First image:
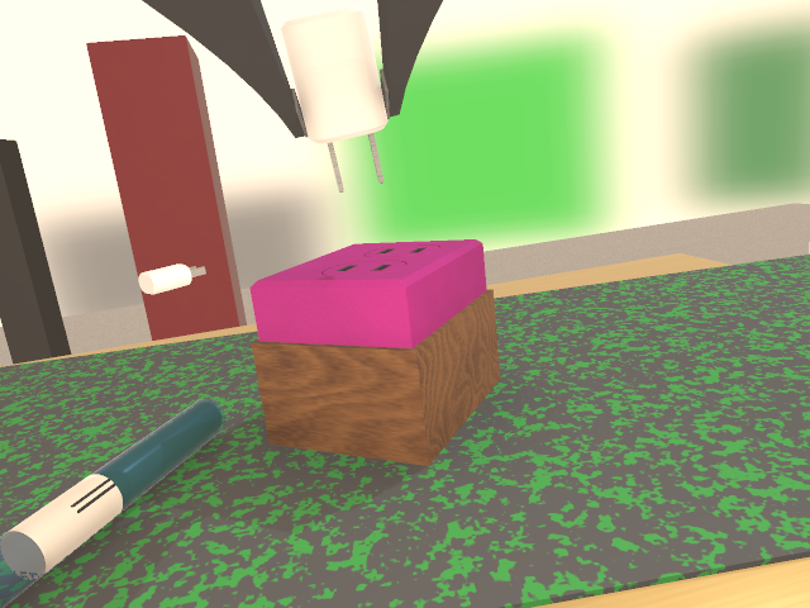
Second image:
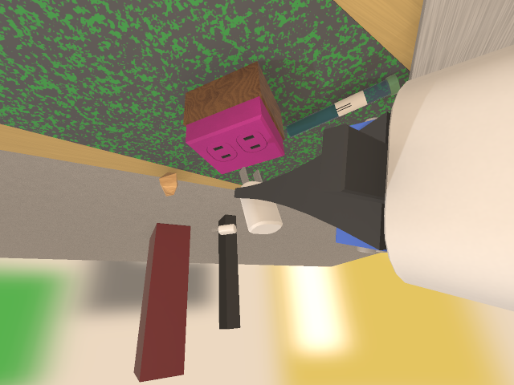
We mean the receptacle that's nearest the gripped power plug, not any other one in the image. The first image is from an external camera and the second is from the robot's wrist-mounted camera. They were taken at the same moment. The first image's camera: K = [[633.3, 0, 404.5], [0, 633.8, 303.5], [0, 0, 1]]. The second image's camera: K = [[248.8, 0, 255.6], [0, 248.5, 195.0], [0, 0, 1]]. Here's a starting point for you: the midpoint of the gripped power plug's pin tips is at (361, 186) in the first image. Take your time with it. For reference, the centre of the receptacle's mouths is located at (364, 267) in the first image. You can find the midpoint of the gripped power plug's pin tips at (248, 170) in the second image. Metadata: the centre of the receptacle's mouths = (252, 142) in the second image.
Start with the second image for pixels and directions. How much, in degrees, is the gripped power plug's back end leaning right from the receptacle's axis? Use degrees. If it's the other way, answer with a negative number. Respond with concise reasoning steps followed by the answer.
Tip at (248, 170)
30 mm back along its center line: (258, 203)
If it were straight, that would be at (251, 206)
The difference has a component of 7.6 px right
At about 1.42 px/mm, that's 7.6 / 1.42 = 5.4 mm
Its back end leans asin(5.4 / 30) = 10° that way, so its tip points left
Final answer: 10
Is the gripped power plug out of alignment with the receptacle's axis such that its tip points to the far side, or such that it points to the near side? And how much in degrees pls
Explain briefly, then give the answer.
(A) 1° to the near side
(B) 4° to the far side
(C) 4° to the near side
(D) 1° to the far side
Tip at (248, 170)
30 mm back along its center line: (258, 203)
If it were straight, that would be at (251, 206)
The difference has a component of 1.2 px to the near side
At about 0.58 px/mm, that's 1.2 / 0.58 = 2.1 mm
Its back end leans asin(2.1 / 30) = 4° that way, so its tip points to the far side
Final answer: B
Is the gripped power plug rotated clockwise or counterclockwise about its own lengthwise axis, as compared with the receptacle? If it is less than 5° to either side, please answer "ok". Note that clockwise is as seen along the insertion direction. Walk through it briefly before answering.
Across its tip, its midline runs from (241, 168) to (256, 172)
Matched to the receptacle, that would run from (244, 165) to (252, 174)
So it's rolled about 32° counterclockwise
Final answer: counterclockwise
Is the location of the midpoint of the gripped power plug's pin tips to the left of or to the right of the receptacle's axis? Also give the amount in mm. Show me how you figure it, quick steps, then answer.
Tip at (248, 170), receptacle at (252, 142)
Gap along the axis ≈ 25.2 mm
Pushed straight in, it lands at (247, 143)
Its miss has a component of 5.2 px left
Scale that way ≈ 1.24 px/mm
Offset = 5.2 / 1.24 = 4.2 mm
Final answer: 4.2 mm left
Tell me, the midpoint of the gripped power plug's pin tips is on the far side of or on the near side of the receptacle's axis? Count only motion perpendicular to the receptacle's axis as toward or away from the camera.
far side
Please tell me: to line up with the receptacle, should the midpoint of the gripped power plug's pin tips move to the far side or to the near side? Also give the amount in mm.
1.4 mm to the near side
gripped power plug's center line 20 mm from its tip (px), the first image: (346, 121)
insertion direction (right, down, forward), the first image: [0.11, 0.96, 0.25]
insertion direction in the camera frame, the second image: [-0.07, -0.89, 0.44]
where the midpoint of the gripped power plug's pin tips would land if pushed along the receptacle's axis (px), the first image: (371, 264)
